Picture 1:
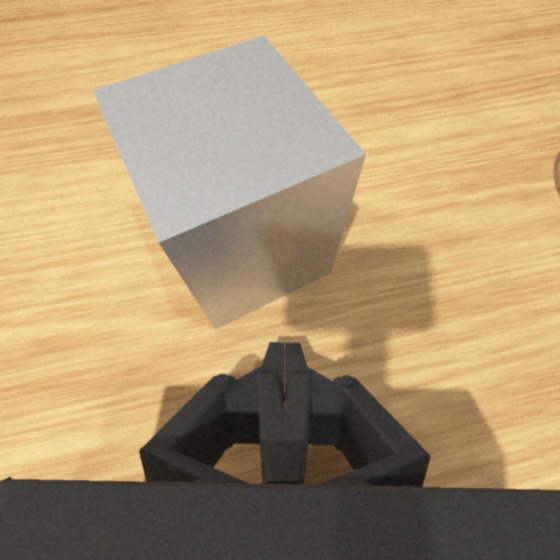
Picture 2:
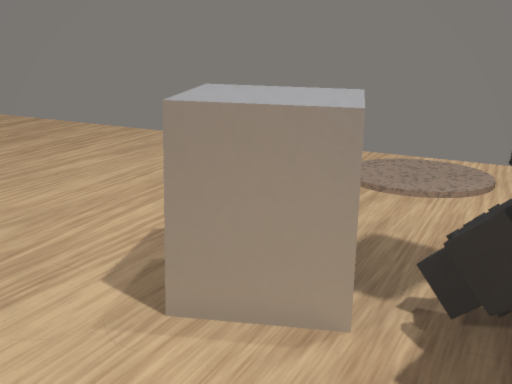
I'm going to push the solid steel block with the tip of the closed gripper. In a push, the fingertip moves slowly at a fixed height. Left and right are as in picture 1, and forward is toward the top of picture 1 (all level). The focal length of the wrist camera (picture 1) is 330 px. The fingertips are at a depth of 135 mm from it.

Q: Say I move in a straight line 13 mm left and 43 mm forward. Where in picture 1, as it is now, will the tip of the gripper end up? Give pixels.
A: (255, 271)

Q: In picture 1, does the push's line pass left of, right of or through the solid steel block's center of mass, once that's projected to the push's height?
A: Through it

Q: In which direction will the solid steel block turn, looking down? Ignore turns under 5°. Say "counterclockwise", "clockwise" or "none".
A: none

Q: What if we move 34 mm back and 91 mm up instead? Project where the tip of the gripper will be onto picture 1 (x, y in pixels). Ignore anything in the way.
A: (287, 519)
